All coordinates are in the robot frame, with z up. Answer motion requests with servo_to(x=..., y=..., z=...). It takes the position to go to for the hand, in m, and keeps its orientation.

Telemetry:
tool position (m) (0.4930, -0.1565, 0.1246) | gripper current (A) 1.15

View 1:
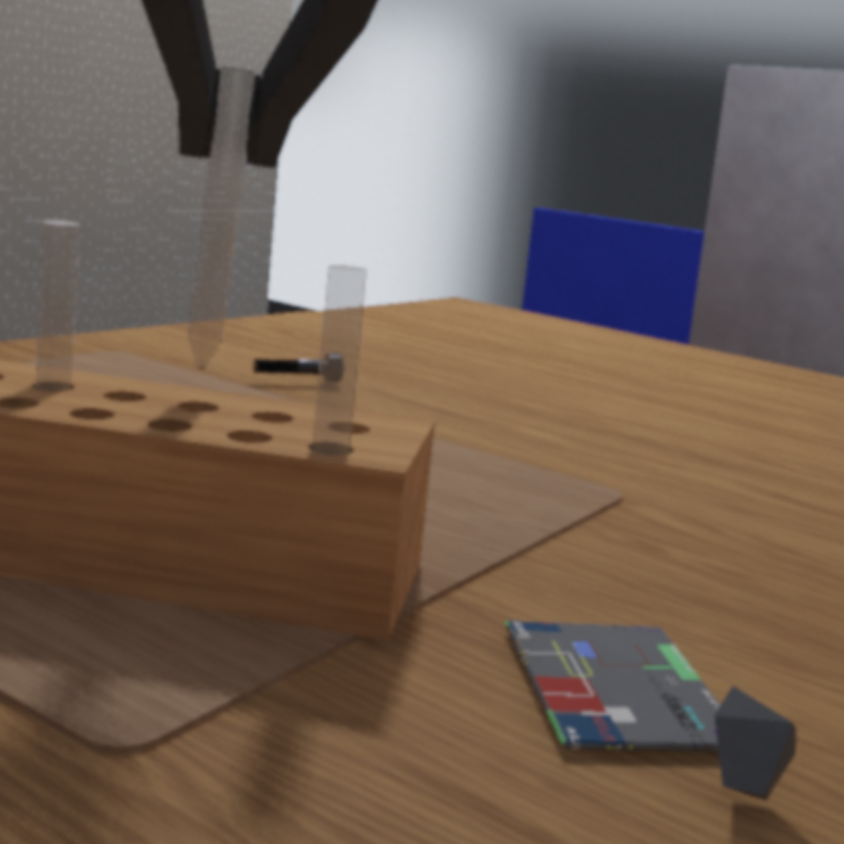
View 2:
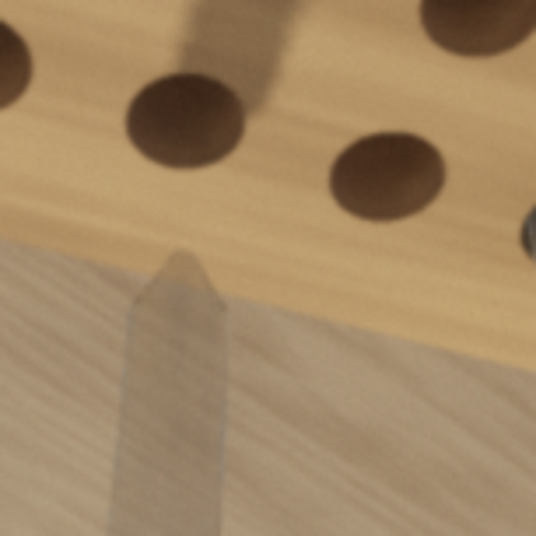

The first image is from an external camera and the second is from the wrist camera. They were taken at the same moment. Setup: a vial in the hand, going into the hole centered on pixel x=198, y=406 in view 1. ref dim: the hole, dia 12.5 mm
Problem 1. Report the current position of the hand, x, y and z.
(0.4930, -0.1565, 0.1246)
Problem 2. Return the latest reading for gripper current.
1.15 A
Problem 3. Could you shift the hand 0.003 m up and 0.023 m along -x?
servo_to(x=0.4700, y=-0.1565, z=0.1276)
